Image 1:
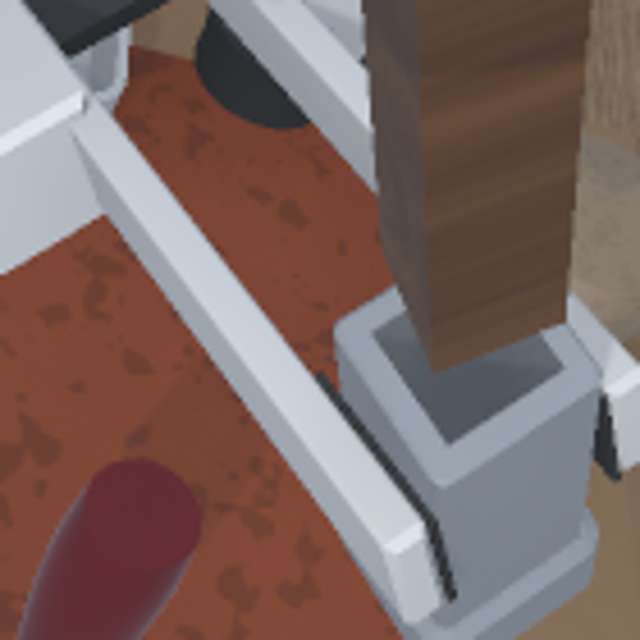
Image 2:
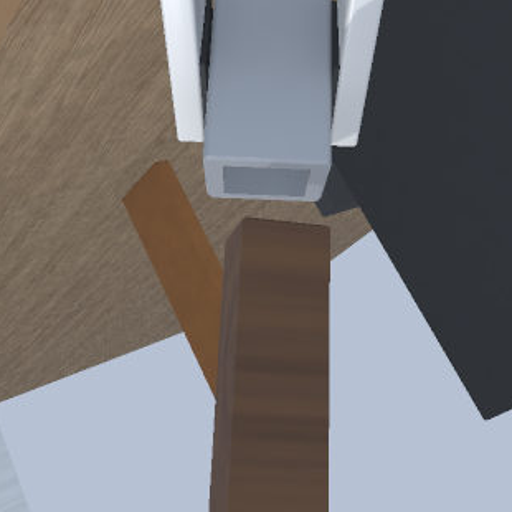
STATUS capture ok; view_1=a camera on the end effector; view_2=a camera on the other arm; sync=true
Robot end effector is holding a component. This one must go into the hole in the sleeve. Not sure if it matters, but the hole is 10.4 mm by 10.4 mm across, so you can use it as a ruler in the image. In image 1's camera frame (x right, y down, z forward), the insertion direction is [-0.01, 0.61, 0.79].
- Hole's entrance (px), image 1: (467,350)
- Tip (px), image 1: (472,287)
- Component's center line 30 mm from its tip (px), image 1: (471,82)
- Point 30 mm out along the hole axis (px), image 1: (469,163)
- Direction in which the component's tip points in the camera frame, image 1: [0.00, 0.61, 0.79]
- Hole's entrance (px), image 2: (265,182)
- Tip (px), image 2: (275,231)
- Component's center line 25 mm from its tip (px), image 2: (267,462)
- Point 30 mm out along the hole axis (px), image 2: (256,444)
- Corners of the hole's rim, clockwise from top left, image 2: (222,166), (311,169), (304,196), (224,193)
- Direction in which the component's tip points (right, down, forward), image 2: [0.03, -0.91, 0.41]
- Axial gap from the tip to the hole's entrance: 6.7 mm
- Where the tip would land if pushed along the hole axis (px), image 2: (277,178)
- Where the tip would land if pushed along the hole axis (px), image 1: (472,324)
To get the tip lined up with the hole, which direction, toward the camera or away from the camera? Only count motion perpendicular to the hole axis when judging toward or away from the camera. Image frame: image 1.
Toward
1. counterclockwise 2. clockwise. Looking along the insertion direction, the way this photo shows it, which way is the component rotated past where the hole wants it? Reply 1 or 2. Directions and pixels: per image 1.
2
